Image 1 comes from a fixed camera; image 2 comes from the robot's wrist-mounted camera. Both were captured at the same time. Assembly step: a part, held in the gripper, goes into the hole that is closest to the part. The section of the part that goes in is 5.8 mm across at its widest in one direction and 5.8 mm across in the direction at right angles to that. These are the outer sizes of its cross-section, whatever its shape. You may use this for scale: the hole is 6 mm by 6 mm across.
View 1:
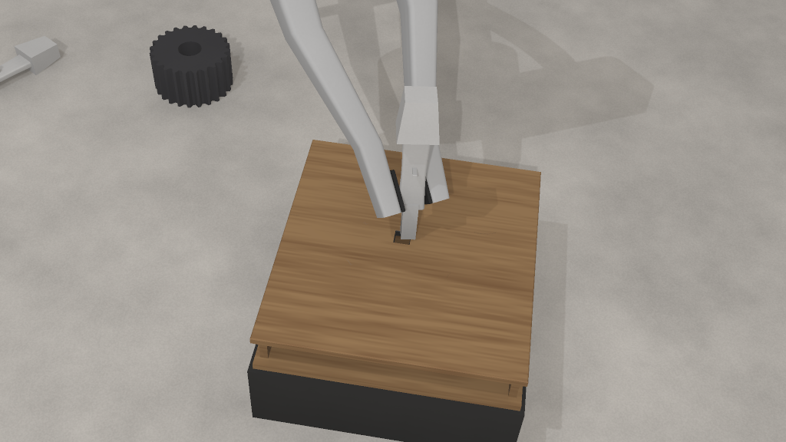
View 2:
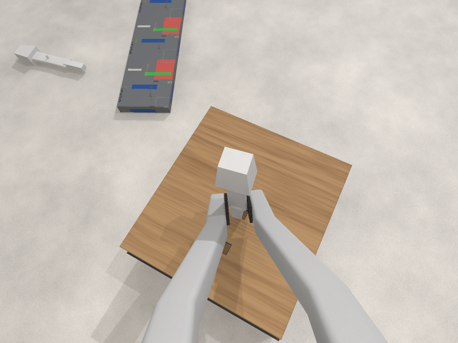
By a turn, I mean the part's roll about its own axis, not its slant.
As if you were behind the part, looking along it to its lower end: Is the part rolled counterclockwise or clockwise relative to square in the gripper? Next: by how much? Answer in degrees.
clockwise, 23 deg
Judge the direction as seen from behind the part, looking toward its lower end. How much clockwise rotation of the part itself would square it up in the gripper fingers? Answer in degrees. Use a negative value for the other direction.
-23
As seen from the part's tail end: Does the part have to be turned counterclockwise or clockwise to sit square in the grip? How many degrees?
counterclockwise, 23 deg
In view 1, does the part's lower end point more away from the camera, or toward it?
away
